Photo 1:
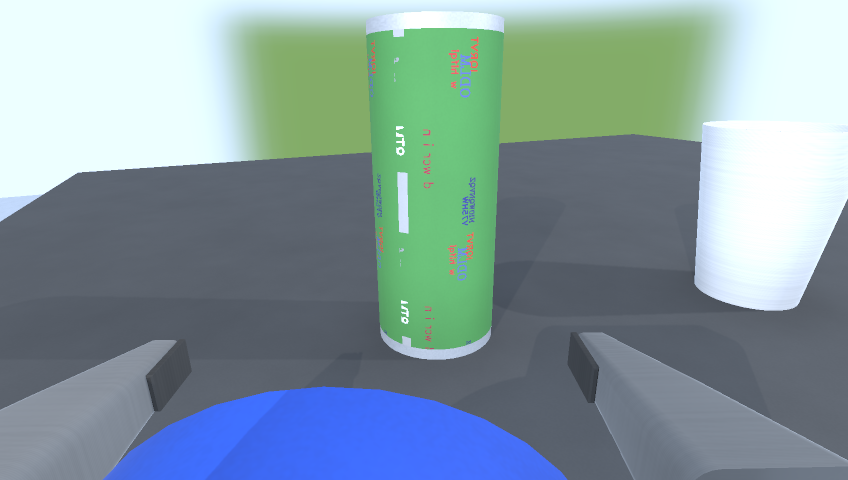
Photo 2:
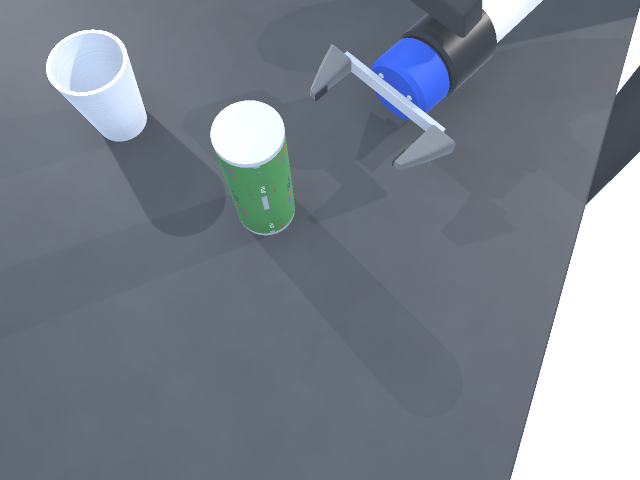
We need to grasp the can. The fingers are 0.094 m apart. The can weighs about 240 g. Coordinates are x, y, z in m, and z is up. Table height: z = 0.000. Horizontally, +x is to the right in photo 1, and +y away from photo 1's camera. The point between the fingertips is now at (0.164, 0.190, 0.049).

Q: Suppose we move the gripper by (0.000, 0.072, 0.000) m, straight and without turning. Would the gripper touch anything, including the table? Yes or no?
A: No

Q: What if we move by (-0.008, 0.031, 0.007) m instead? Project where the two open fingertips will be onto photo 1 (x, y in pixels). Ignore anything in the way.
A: (207, 279) and (513, 274)

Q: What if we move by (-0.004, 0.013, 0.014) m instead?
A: (187, 282) and (541, 277)

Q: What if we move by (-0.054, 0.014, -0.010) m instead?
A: (30, 359) and (362, 353)

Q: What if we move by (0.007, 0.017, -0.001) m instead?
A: (244, 323) and (574, 318)

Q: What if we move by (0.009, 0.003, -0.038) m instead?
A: (251, 465) and (584, 458)

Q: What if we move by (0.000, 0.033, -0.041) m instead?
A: (257, 402) and (529, 397)

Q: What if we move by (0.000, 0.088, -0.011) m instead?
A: (292, 264) and (507, 260)
